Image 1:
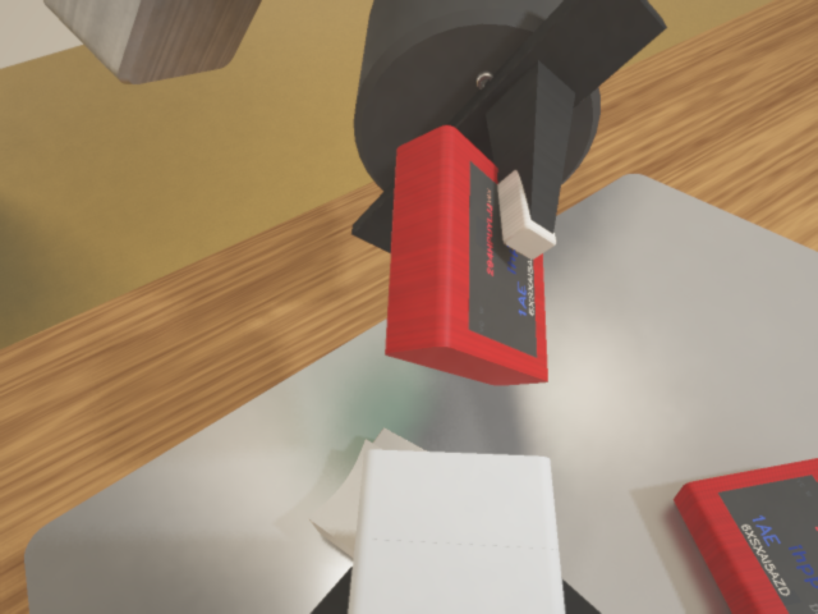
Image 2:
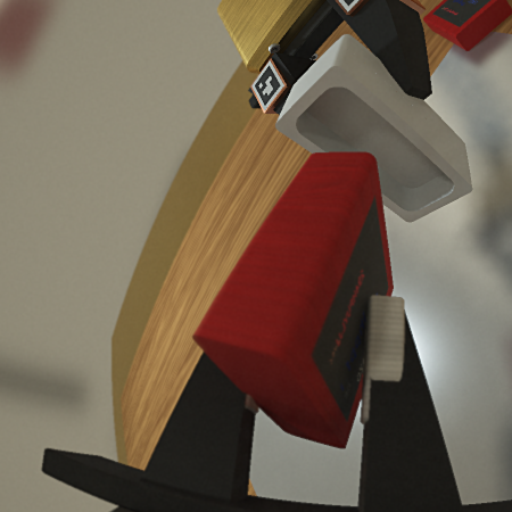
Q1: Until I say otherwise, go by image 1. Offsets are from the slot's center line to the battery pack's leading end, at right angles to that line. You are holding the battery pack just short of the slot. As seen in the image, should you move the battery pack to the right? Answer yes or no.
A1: No

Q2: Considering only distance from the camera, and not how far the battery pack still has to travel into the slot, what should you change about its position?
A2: Move it farther from the camera

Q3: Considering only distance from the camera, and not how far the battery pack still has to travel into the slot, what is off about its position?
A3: It is too close to the camera

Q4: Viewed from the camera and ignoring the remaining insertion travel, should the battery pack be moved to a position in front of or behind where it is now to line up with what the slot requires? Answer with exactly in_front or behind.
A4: behind

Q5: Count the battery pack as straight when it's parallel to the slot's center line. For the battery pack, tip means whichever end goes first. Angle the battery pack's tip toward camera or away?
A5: toward

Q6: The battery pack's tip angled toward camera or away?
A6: away
